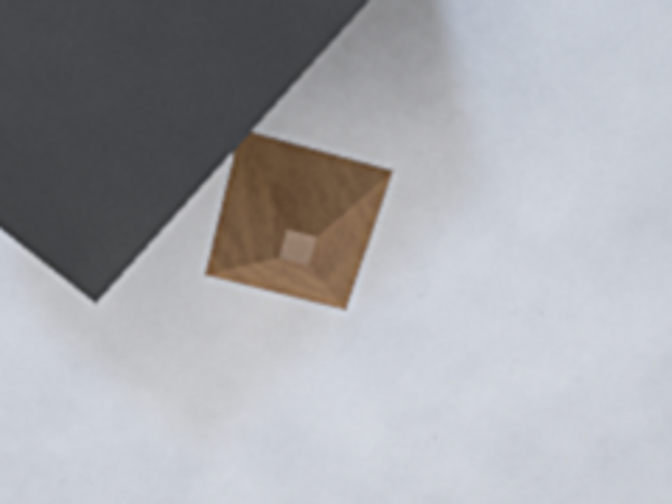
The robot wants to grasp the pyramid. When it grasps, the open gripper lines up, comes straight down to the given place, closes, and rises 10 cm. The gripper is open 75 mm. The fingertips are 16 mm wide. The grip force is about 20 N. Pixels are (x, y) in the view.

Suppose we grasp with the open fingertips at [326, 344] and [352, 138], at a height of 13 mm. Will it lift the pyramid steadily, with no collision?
No.
